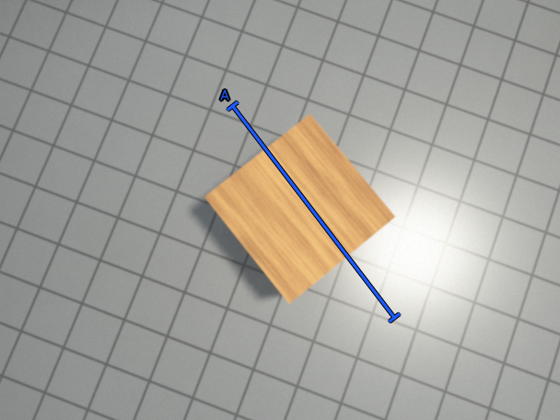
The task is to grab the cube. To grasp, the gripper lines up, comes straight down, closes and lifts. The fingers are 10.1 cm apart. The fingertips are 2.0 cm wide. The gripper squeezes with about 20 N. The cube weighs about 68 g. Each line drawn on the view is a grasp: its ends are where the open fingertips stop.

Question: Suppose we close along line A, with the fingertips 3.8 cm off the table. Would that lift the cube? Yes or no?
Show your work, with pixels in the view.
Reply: Open fingertips: (232, 106) and (394, 317)
Way in: clear.
The fingers overlap it by 1.0 cm from their tips.
Width at the pads: 4.7 cm
Once gripped, the pads press on it head-on.
Weight: about 68 g
Center of mass: (301, 213), 0.3 cm horizontally from the middle of where it's gripped
The pads can hold that.
Answer: Yes
